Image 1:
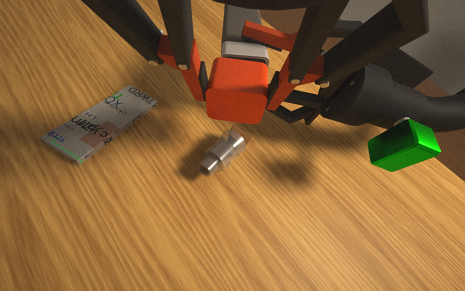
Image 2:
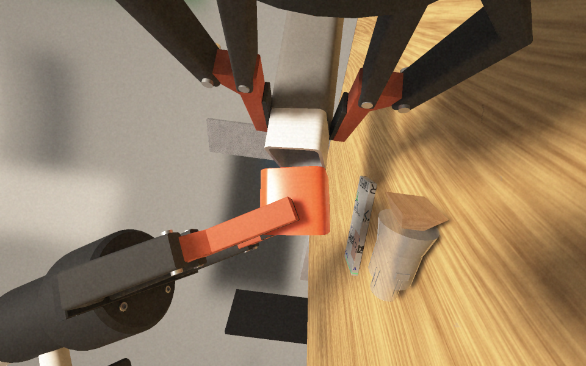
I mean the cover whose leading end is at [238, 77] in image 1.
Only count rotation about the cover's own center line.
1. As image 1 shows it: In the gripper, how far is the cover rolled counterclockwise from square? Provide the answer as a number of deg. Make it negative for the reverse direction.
0
